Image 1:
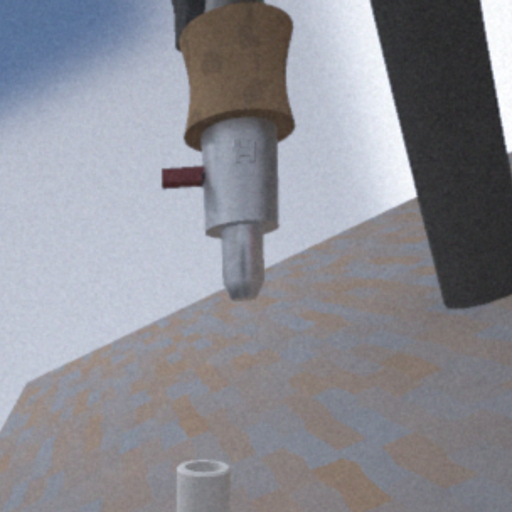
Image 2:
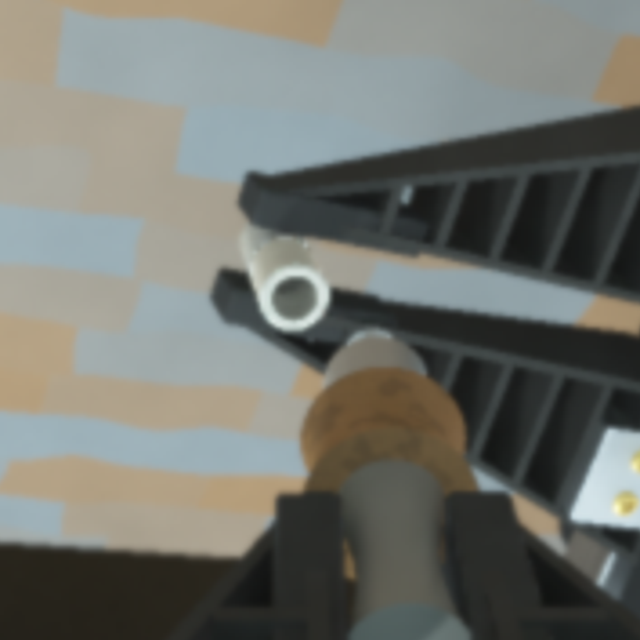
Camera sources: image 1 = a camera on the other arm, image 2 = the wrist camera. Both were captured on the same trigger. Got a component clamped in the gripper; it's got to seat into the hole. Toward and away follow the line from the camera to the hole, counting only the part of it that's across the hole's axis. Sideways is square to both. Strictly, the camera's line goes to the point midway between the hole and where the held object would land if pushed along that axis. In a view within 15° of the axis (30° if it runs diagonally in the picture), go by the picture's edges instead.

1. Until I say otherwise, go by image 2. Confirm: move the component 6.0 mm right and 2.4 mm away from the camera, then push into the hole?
No. That move goes the wrong way. Tilt the component's rear end 8° right and 4° away from the camera, pivoting on its tip. Shift the component 6.0 mm left and 2.4 mm away from the camera. Then slide it straight in.
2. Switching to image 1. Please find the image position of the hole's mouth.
(203, 466)
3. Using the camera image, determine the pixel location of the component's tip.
(244, 299)
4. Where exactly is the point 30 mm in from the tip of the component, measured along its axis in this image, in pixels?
(237, 86)
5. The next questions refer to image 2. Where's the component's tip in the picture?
(371, 346)
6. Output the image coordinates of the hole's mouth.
(295, 298)
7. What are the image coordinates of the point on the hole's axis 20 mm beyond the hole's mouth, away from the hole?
(320, 359)
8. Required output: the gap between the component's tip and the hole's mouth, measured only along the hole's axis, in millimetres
27.5 mm
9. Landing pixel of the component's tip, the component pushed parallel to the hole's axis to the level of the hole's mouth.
(328, 264)
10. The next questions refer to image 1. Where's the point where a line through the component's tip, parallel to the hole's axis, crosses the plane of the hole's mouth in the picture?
(239, 471)
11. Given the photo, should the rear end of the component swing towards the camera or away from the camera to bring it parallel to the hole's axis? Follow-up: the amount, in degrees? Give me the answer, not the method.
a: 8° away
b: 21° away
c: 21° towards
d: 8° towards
d
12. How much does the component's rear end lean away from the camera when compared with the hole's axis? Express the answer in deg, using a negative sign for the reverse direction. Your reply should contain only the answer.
8
